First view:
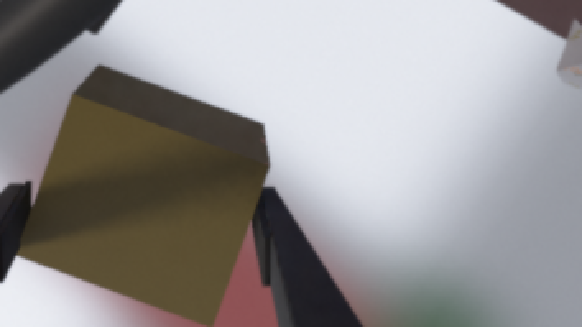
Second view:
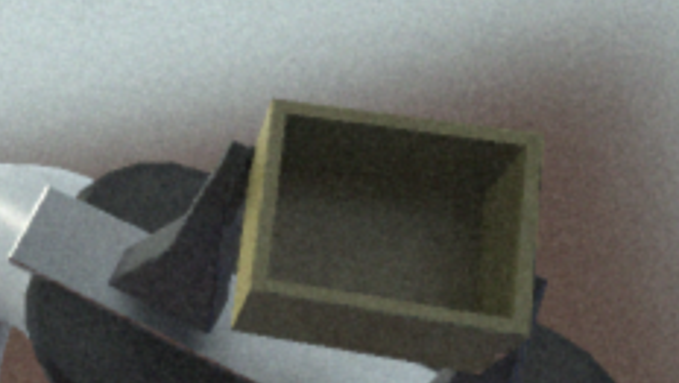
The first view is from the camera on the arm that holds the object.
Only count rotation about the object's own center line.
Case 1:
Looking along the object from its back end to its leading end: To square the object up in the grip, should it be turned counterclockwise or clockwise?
counterclockwise
